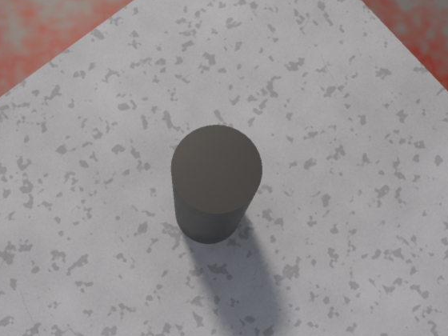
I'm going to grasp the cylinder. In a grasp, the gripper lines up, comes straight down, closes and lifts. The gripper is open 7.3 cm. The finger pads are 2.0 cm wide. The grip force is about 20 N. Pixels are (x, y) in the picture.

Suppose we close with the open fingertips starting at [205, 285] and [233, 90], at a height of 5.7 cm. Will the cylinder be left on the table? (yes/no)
no
